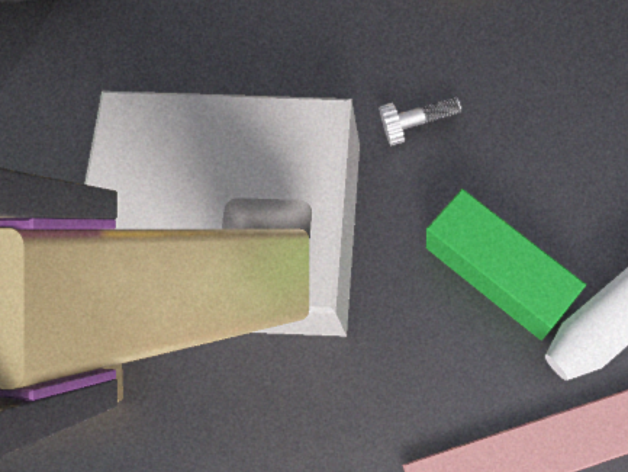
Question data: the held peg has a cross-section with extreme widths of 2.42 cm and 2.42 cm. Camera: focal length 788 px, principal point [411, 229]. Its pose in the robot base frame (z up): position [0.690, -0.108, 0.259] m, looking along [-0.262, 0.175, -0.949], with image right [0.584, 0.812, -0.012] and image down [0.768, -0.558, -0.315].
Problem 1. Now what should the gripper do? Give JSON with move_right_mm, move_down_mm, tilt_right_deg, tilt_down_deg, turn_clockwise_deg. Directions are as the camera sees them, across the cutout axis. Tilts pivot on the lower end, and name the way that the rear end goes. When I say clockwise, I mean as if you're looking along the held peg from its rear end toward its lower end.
{"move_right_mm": -5.4, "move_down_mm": -15.2, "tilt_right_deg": 18, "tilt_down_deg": -17, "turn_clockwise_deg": -1}
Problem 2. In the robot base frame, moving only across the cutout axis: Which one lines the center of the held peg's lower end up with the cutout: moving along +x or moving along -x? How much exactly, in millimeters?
-x, 15.5 mm
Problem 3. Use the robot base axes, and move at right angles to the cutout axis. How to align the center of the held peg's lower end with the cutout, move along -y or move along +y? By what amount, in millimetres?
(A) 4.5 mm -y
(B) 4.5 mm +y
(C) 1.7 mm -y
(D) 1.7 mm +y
B
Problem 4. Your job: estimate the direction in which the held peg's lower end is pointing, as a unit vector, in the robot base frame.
[-0.06, 0.43, -0.90]
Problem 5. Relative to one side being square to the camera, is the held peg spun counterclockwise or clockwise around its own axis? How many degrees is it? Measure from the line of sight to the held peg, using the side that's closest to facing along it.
clockwise, 6.5°
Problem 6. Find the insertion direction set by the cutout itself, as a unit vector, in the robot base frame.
[0.00, 0.00, -1.00]
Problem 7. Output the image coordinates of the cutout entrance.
[264, 241]
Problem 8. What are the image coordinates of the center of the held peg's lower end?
[268, 274]
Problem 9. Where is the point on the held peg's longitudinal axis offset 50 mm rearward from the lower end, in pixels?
[148, 287]
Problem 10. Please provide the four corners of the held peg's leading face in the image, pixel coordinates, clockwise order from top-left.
[229, 228], [309, 228], [309, 321], [229, 317]
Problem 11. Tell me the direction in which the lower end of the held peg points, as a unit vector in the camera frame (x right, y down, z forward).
[0.33, 0.00, 0.95]
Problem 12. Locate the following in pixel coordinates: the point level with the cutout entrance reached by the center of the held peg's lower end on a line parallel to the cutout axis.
[280, 290]
